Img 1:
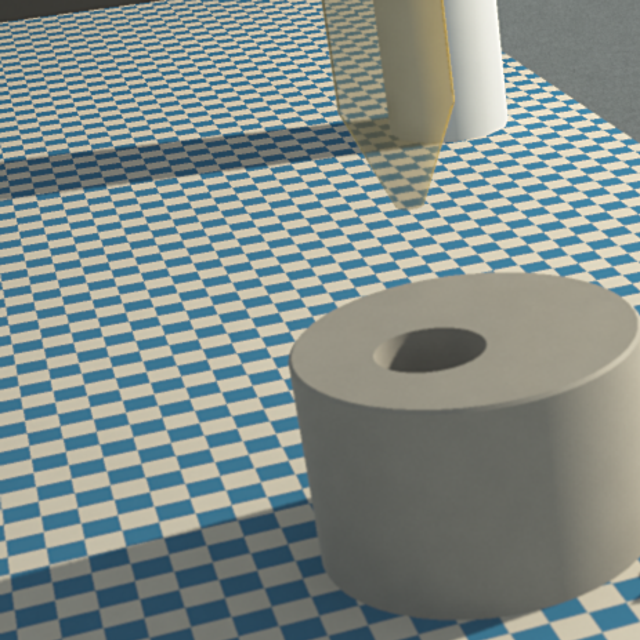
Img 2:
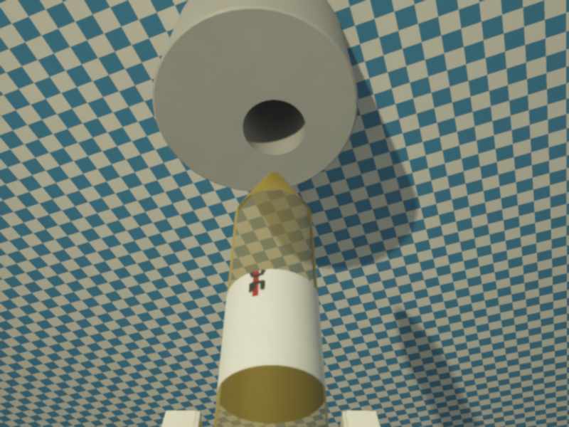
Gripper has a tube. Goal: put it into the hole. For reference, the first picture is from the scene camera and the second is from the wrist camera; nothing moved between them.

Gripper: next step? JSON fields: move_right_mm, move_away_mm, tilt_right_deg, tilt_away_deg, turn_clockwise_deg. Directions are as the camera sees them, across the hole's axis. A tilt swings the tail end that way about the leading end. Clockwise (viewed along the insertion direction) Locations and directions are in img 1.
{"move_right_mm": 0.3, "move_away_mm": 0.0, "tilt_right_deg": 0, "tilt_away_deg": 0, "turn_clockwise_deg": 0}
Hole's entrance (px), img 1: (430, 349)
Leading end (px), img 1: (409, 205)
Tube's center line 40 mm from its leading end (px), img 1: (385, 24)
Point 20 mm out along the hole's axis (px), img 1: (419, 267)
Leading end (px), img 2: (273, 179)
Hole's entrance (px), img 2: (274, 128)
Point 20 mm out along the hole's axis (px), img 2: (273, 155)
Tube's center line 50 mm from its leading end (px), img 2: (272, 283)
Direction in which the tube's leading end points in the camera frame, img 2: [-0.01, -0.64, 0.77]
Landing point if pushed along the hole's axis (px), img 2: (274, 129)
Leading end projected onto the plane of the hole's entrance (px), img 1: (428, 349)

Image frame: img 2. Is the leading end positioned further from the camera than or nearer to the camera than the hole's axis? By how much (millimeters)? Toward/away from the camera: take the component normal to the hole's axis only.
Further, 0.3 mm
